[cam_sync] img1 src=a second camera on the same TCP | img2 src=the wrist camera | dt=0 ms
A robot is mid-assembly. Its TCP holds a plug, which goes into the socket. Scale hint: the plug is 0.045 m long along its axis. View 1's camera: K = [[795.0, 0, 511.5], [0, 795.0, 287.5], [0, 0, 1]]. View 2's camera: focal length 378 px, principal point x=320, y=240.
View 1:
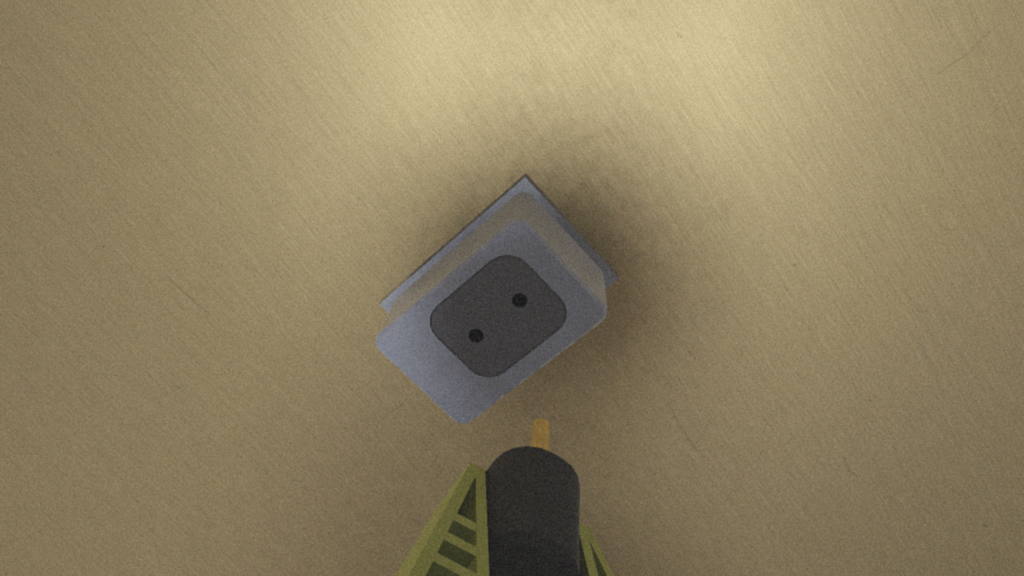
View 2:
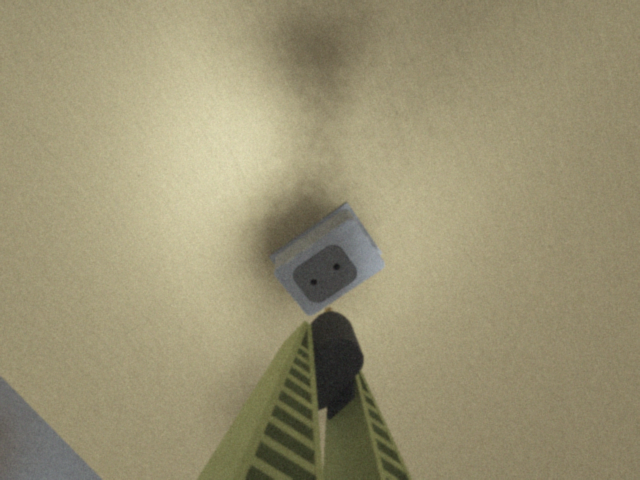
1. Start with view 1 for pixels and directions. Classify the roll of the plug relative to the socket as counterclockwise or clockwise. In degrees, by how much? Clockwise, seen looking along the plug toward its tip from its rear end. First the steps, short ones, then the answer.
Across its tip, its midline runs from x=511, y=447 to x=526, y=455
Matched to the socket, that would run from x=512, y=446 to x=524, y=457
So it's rolled about 15° counterclockwise
Final answer: Counterclockwise, 15°
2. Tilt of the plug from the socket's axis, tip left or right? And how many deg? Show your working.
Tip at x=518, y=451
30 mm back along its center line: x=507, y=544
If it were straight, that would be at x=509, y=538
The difference has a component of 1.0 px left
At about 4.96 px/mm, that's 1.0 / 4.96 = 0.2 mm
Its rear end leans asin(0.2 / 30) = 0° that way
Final answer: 0°
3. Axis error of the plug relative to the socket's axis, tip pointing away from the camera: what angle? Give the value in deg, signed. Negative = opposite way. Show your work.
If it were straight, the plug would be seen about 35° from end-on
It's seen about 38° from end-on
Its rear end leans 38 - 35 = 3° away from the camera, so its tip points towards the camera
Final answer: -3
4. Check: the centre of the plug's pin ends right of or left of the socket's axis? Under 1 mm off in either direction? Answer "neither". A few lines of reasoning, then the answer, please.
Tip at x=518, y=451, socket at x=497, y=318
Gap along the axis ≈ 71.0 mm
Pushed straight in, it lands at x=532, y=321
Its miss has a component of 34.7 px right
Scale that way ≈ 3.14 px/mm
Offset = 34.7 / 3.14 = 11.1 mm
Final answer: Right
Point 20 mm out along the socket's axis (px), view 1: x=491, y=347
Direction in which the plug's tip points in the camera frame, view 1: [0.08, -0.44, 0.89]
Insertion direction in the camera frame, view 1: [0.07, -0.40, 0.92]
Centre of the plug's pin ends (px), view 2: x=316, y=324
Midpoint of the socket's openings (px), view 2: x=325, y=274
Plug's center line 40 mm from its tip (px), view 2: x=324, y=370
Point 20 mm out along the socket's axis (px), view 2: x=328, y=286
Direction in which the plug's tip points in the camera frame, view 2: [-0.10, -0.24, 0.97]
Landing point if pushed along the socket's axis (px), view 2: x=309, y=272
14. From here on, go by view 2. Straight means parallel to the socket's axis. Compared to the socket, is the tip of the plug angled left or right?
Left.
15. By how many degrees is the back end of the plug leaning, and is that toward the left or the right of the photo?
2°, toward the right.
